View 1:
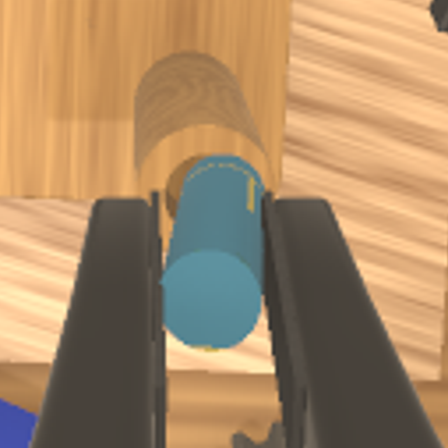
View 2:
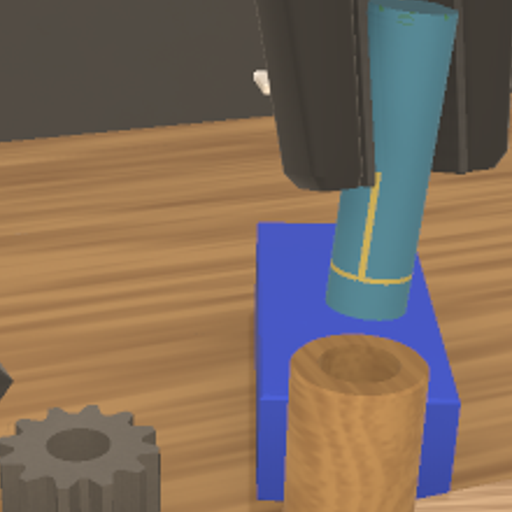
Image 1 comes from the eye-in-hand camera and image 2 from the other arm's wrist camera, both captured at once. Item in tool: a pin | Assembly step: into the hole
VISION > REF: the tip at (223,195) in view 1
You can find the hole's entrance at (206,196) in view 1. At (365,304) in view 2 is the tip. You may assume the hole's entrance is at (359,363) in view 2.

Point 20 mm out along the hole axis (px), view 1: (217,250)
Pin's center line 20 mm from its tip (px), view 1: (215,256)
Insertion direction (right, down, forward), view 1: [0.00, -0.09, 1.00]
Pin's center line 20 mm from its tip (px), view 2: (394,122)
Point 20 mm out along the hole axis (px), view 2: (372,197)
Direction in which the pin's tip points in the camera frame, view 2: [-0.11, 0.87, 0.47]
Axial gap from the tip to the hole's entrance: 8.7 mm
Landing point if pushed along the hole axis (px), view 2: (360,375)
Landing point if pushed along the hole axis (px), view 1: (218,174)
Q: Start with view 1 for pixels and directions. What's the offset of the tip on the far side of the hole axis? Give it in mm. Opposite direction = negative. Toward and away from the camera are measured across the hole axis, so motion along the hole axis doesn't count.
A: -2.2
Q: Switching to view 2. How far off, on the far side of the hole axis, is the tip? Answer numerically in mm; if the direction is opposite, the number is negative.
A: -2.8
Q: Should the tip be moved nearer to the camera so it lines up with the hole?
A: No
